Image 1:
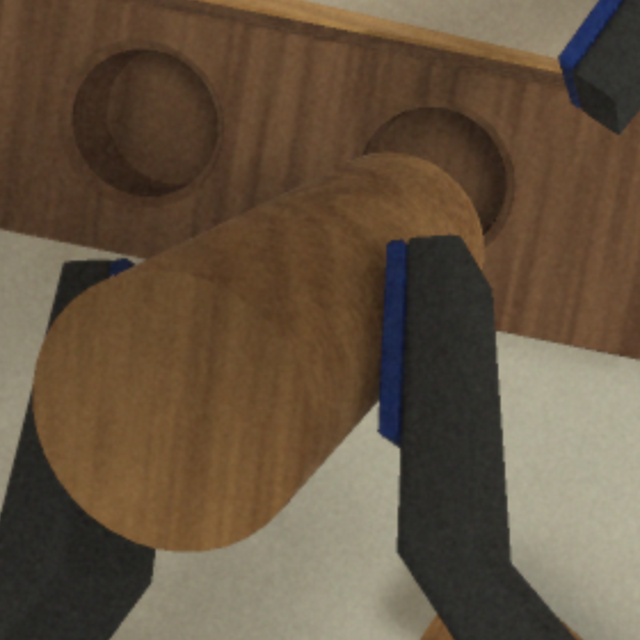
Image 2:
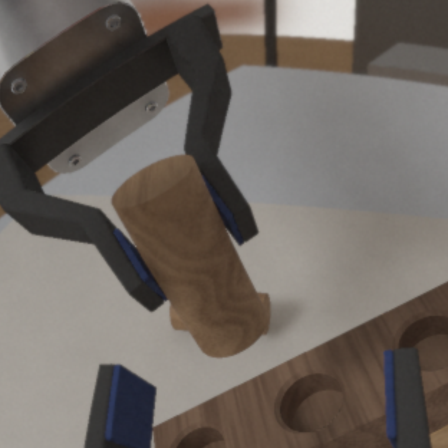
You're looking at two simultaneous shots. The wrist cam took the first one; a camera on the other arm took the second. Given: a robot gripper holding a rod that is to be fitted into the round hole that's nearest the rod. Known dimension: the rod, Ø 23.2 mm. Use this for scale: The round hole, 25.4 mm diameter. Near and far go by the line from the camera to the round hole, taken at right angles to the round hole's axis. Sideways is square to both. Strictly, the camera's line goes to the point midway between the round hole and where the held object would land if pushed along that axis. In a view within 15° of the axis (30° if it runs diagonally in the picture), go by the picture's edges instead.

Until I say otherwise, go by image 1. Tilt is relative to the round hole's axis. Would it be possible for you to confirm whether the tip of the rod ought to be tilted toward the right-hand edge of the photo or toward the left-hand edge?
It ought to be tilted toward the left-hand edge.

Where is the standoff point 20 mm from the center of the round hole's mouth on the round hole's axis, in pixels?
(402, 205)

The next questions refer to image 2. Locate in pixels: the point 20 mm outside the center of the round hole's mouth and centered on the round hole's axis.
(286, 369)

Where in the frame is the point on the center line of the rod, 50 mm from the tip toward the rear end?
(156, 188)

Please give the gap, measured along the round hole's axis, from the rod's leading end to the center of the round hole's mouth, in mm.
49.1 mm

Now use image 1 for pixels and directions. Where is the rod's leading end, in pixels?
(393, 244)

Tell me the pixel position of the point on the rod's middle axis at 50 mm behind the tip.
(186, 400)

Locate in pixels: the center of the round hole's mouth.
(429, 183)

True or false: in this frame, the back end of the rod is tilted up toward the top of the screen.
False

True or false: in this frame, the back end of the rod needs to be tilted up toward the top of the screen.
True

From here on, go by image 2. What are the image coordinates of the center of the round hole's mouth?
(309, 399)

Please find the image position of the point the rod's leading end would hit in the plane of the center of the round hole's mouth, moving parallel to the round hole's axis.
(297, 409)

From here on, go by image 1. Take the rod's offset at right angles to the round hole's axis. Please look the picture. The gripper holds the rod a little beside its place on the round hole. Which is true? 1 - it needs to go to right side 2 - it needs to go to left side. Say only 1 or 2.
2

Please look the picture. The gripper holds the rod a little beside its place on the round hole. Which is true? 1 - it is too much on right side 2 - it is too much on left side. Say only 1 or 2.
1

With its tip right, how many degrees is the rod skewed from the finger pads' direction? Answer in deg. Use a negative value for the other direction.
6

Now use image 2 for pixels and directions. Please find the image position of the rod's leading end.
(232, 328)

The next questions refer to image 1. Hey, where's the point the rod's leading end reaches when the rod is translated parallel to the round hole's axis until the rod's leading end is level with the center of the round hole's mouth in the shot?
(463, 178)

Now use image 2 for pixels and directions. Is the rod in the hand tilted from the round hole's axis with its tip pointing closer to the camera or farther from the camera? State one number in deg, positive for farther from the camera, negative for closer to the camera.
-1
